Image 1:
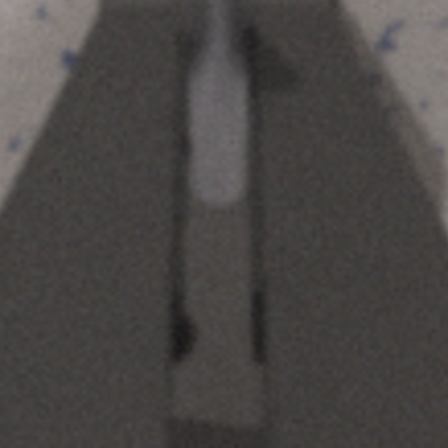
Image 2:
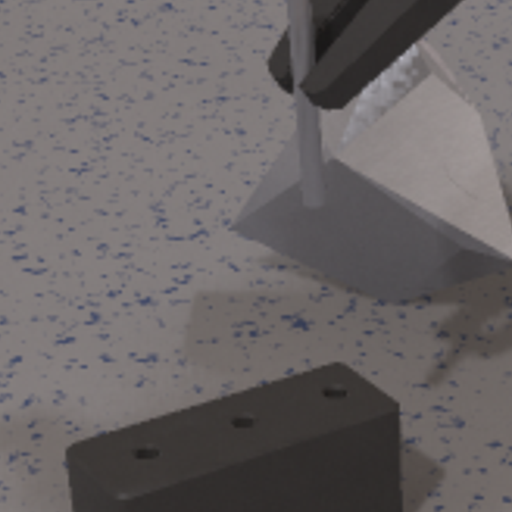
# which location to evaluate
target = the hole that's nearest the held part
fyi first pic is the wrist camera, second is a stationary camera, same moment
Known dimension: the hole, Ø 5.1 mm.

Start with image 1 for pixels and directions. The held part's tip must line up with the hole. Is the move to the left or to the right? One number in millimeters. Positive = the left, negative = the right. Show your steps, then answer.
Bottom at (217, 181), hole at (169, 335)
Gap along the axis ≈ 42.3 mm
Pushed straight in, it lands at (211, 335)
Its miss has a component of 41.8 px to the right
Scale that way ≈ 9.91 px/mm
Offset = 41.8 / 9.91 = 4.2 mm
=> 4.2
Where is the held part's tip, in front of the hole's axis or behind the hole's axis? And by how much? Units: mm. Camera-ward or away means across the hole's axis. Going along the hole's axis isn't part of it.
0.1 mm behind
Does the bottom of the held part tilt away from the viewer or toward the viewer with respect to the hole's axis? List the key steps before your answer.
If it were straight, the held part would be seen about 22° from end-on
It's seen about 24° from end-on
Its back end leans 24 - 22 = 2° away from the viewer, so its bottom points toward the viewer
=> Toward
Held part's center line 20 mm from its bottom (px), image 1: (217, 78)
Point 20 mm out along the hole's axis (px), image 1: (169, 267)
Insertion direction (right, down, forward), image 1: [-0.02, 0.41, 0.91]
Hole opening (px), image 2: (335, 391)
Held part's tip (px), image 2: (314, 202)
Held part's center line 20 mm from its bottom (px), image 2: (307, 110)
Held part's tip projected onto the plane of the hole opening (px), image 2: (323, 384)
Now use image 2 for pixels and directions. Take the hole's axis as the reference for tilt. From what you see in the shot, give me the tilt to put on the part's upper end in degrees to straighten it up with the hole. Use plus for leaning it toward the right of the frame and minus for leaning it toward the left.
2°
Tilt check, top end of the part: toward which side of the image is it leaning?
Left
